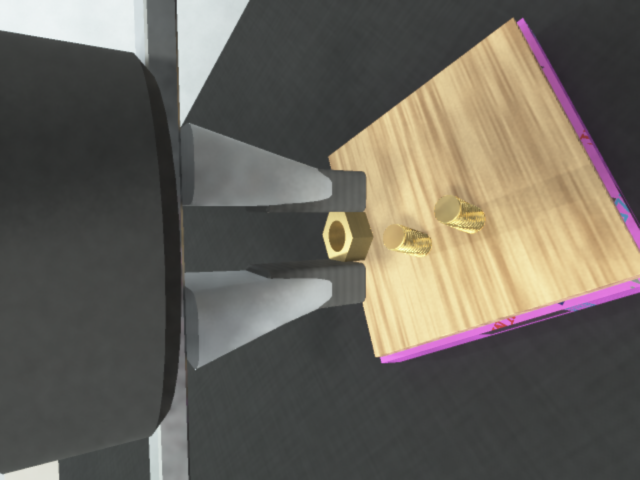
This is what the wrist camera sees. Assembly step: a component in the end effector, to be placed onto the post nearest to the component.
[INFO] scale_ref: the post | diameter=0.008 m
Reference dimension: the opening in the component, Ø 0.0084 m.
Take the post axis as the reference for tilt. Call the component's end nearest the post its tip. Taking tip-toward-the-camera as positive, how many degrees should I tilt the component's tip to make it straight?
-12 degrees
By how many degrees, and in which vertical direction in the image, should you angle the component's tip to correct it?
14° down
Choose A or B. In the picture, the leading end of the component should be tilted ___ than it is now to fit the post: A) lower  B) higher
A
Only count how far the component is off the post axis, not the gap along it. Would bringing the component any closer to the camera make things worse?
No
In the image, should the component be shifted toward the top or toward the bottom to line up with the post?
Toward the top
